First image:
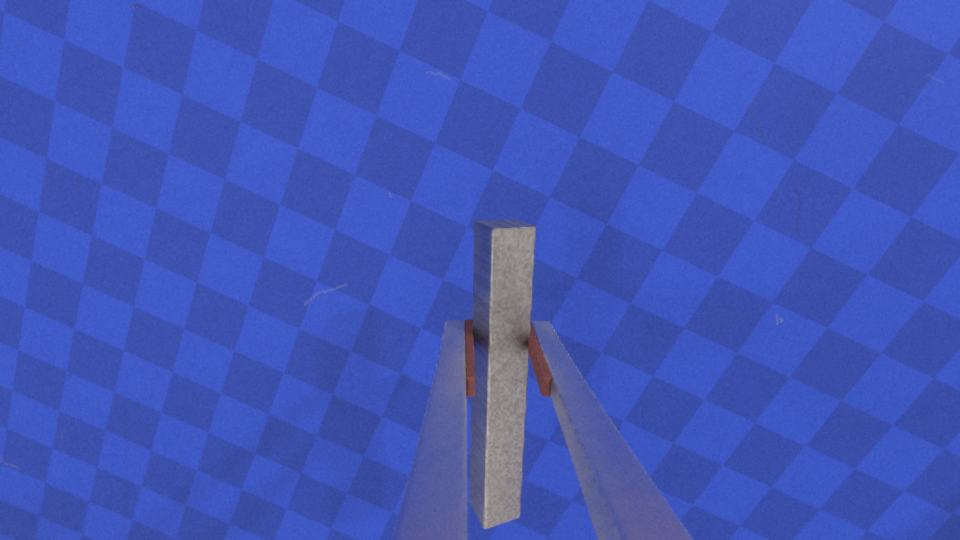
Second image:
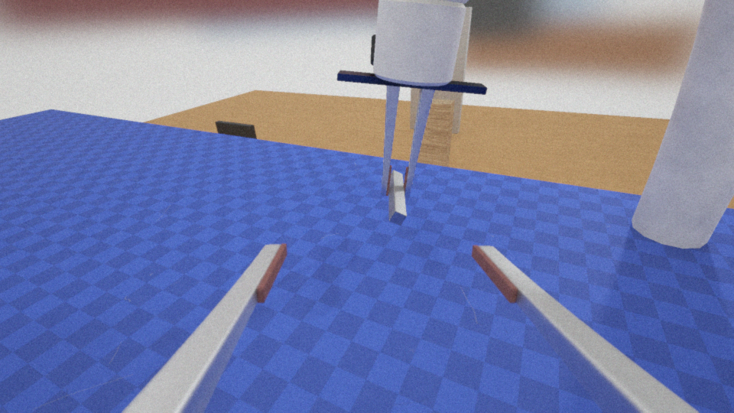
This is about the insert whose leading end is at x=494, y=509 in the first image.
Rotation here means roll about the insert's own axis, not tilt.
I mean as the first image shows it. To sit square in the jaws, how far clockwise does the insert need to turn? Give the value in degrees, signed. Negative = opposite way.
+21.3

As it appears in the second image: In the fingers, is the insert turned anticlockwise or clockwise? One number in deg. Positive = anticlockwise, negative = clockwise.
-21.3

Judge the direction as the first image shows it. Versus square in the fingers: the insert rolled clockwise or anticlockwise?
anticlockwise

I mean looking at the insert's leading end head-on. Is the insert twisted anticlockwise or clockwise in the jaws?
clockwise
